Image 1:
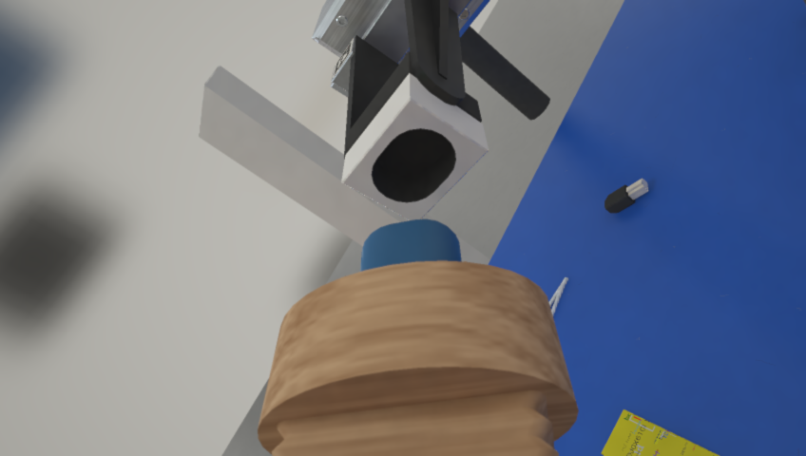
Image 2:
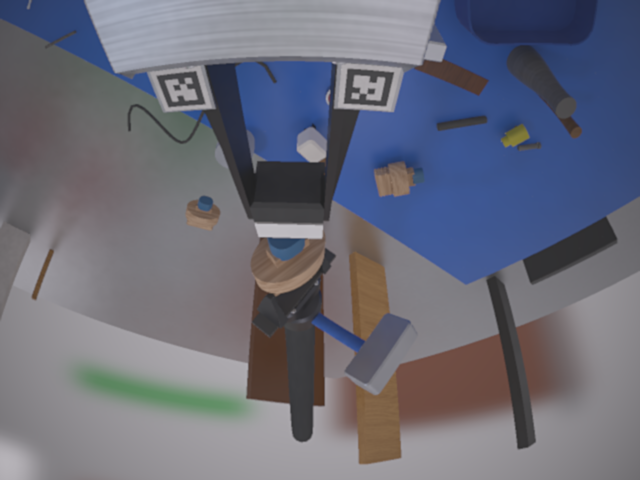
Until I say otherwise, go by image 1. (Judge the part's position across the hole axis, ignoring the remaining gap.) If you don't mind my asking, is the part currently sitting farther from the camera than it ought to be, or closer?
farther
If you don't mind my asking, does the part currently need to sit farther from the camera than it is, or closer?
closer
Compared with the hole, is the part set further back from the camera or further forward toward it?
Further back
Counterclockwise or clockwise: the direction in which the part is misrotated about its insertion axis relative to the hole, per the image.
clockwise
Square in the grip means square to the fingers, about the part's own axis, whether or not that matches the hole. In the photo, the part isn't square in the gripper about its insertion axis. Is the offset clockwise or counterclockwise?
Counterclockwise
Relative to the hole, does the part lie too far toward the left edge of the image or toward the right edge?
It lies too far toward the left edge.
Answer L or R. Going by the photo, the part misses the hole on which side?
L
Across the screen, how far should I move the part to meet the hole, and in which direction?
1 mm to the right
